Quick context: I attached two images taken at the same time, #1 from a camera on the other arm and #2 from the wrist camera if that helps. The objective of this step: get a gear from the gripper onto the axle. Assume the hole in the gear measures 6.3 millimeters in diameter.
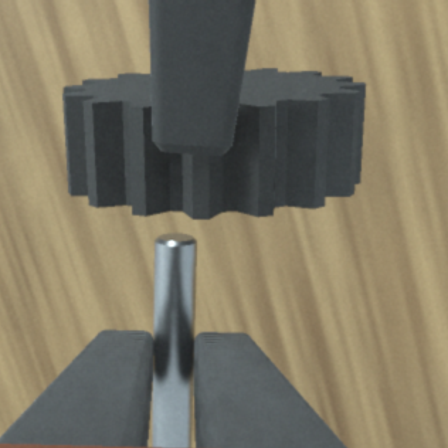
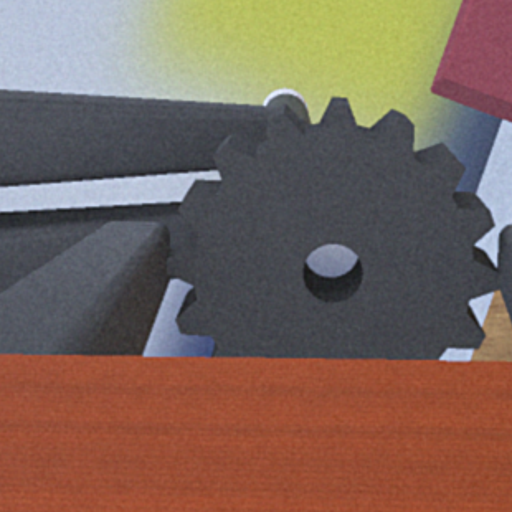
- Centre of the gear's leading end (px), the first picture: (212, 181)
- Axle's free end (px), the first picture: (175, 237)
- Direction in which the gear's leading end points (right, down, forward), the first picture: [0.03, 0.92, 0.39]
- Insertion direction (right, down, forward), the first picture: [-0.01, 0.94, 0.35]
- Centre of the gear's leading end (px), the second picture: (331, 250)
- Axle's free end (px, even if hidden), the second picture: (301, 204)
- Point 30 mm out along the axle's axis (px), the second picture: (313, 270)
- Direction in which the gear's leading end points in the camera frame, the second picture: [0.04, -0.22, 0.97]
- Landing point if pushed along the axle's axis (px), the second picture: (327, 237)
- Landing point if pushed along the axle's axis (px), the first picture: (210, 232)

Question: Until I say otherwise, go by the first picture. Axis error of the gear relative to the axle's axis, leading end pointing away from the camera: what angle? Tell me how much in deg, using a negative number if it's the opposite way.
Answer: 3

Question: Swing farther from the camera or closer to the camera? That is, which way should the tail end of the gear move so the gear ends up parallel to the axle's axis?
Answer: Farther

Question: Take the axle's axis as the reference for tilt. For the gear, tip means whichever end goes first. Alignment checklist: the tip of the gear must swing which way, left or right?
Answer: left

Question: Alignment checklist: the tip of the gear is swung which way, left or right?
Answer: right

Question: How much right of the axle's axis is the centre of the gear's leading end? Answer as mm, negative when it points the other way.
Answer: 4.2

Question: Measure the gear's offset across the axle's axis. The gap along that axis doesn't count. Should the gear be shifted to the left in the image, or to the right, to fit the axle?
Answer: It should be shifted to the left.

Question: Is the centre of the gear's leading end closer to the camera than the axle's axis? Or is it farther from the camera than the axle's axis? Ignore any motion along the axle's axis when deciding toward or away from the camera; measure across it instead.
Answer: Farther

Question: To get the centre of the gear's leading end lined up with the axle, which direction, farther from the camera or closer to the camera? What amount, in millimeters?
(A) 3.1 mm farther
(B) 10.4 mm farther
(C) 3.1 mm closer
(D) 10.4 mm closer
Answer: C
